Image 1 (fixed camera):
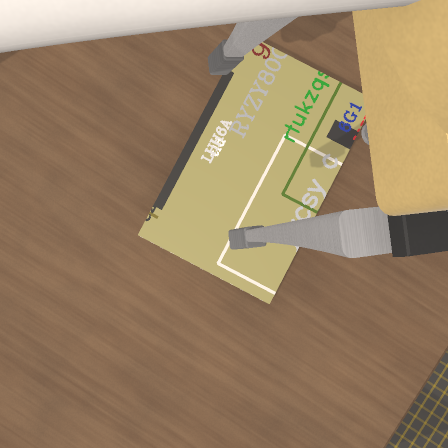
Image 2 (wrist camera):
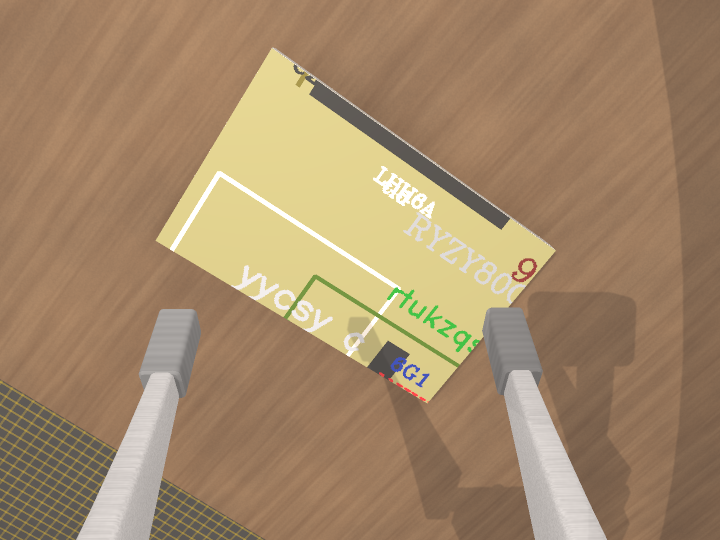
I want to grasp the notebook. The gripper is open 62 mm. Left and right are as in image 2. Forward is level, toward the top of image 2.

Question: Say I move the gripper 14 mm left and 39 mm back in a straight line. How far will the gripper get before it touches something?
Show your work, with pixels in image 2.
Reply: Path of the gripper's tip: [342, 320] to [286, 466]
Height above the table: 121 mm to 121 mm
Nothing is in the way.
Answer: All the way
